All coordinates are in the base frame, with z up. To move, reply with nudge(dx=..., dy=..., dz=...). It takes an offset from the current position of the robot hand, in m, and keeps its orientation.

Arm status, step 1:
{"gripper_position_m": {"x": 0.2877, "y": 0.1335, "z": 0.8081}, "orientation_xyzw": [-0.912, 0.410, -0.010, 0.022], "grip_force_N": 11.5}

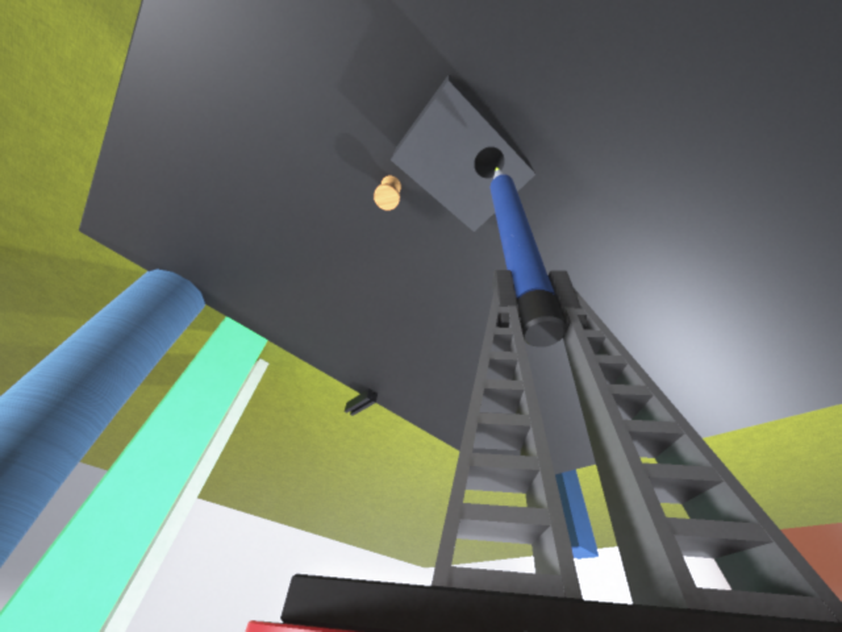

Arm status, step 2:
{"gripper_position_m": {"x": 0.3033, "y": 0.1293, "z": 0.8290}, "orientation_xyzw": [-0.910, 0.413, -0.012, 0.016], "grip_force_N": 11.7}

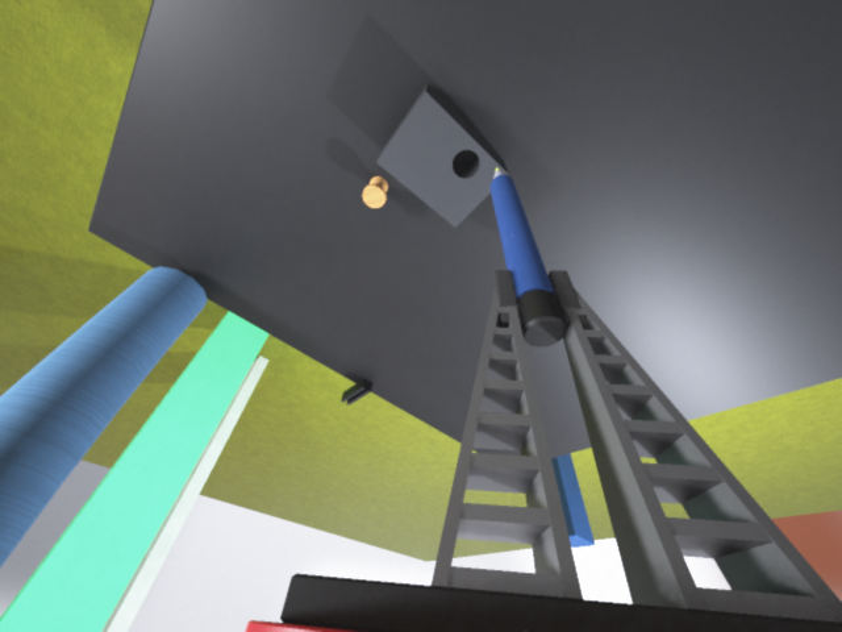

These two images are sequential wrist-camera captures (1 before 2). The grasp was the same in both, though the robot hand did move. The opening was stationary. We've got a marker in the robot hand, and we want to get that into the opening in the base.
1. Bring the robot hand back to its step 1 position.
nudge(dx=-0.0156, dy=0.0042, dz=-0.0209)
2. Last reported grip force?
11.7 N
